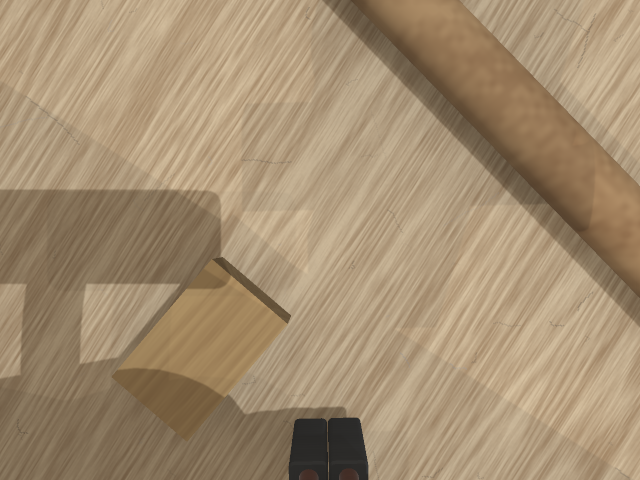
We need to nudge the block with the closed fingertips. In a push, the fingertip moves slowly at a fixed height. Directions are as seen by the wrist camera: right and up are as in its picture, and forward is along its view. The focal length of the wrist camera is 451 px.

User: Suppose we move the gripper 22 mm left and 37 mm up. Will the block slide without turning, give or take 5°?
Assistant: No
